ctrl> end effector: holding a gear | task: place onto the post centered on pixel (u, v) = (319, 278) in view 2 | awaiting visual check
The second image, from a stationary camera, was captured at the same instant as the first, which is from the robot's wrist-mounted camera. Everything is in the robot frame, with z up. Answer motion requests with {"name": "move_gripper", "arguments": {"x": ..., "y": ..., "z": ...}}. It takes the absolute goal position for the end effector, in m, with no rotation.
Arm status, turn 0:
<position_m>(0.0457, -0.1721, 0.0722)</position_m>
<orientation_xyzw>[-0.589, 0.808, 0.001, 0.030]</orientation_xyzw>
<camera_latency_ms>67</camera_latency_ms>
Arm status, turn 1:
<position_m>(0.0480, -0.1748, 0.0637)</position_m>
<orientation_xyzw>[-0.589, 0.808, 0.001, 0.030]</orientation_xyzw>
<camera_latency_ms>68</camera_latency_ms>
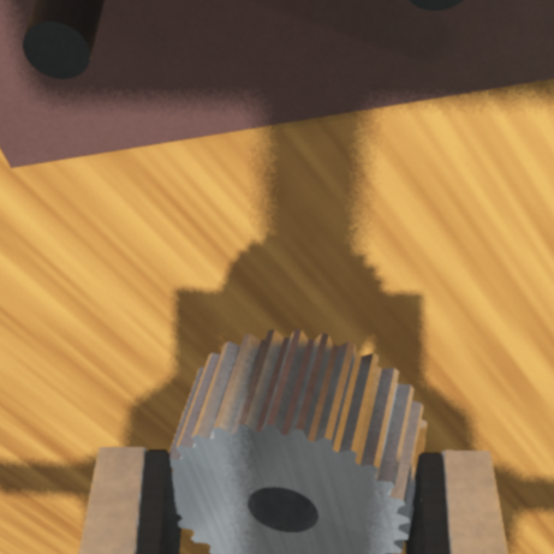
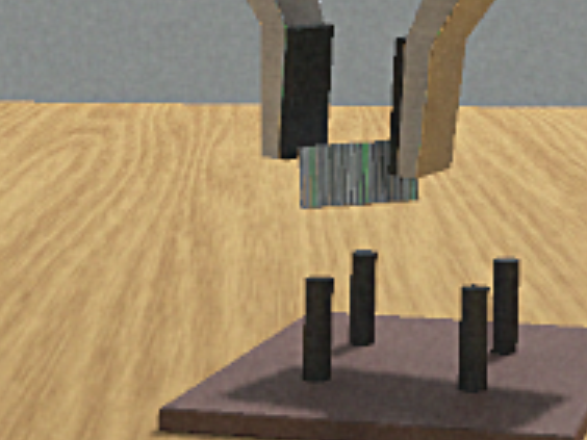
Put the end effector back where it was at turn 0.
{"name": "move_gripper", "arguments": {"x": 0.0457, "y": -0.1721, "z": 0.0722}}

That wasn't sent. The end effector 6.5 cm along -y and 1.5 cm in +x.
{"name": "move_gripper", "arguments": {"x": 0.0630, "y": -0.2398, "z": 0.0637}}
